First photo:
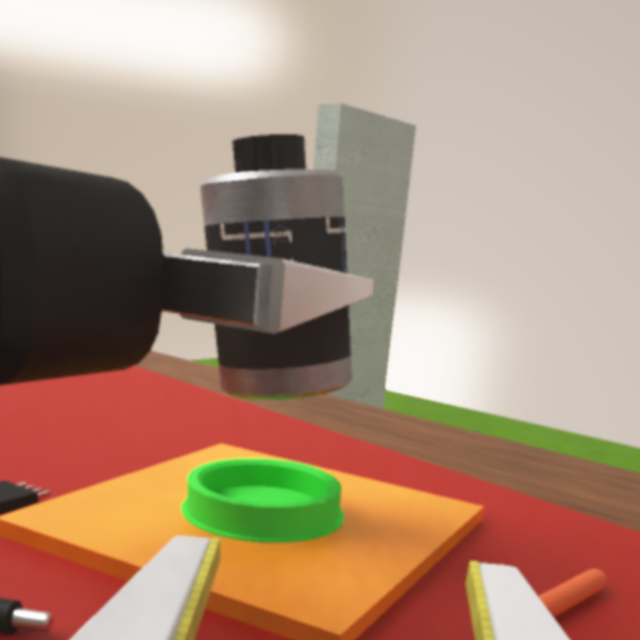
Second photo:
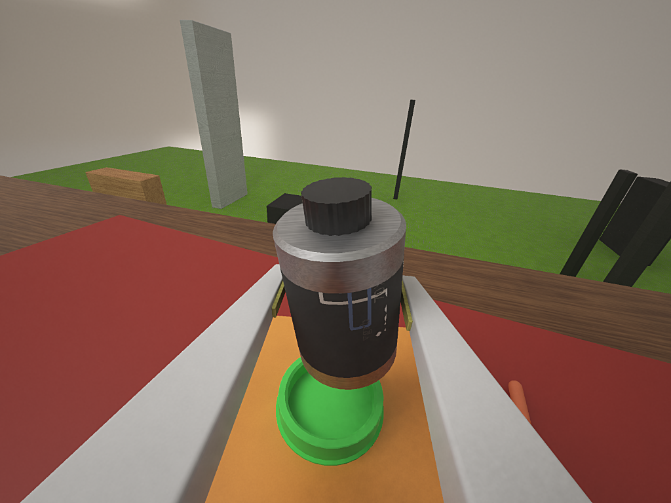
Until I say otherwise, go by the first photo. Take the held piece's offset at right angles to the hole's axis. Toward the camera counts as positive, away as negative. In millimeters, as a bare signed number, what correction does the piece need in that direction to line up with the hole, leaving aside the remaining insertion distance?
-3.2
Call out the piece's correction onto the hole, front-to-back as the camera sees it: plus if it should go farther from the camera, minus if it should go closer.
+3.2 mm
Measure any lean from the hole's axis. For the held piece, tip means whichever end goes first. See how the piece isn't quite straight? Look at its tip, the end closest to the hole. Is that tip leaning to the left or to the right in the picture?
Right
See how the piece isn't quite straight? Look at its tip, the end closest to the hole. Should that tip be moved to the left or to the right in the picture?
Left
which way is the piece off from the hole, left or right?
right
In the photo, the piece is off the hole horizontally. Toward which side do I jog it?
The left side
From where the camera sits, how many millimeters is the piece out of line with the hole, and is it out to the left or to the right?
6.0 mm, to the right
